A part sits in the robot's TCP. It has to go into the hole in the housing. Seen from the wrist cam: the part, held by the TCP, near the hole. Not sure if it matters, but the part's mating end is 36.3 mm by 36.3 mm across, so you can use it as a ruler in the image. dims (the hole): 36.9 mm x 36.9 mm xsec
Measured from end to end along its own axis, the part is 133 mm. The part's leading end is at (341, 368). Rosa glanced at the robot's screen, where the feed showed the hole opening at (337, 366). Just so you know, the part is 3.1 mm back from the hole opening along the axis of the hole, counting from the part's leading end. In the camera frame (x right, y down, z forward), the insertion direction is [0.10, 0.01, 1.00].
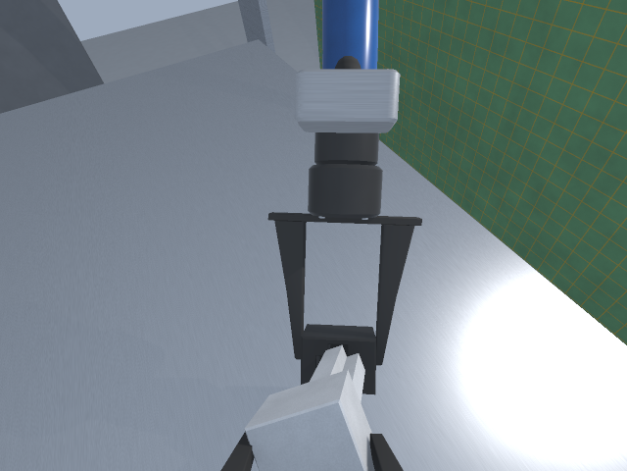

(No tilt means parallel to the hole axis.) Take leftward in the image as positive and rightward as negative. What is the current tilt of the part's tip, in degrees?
-6°
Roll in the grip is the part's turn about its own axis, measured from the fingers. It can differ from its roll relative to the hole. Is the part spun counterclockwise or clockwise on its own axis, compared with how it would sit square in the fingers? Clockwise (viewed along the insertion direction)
counterclockwise
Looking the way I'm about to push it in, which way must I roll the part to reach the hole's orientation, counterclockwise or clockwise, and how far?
Clockwise, 23°.
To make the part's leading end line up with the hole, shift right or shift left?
left
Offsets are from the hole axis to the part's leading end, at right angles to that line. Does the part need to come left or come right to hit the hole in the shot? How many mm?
Left, 3.5 mm
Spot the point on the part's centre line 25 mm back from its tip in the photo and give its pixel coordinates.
(338, 379)
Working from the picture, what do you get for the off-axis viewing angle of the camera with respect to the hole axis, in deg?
20
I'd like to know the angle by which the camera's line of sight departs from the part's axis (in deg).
21
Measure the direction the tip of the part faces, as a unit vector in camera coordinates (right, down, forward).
[0.20, 0.02, 0.98]
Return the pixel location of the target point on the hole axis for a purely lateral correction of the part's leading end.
(337, 367)
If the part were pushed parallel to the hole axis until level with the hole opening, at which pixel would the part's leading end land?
(341, 366)
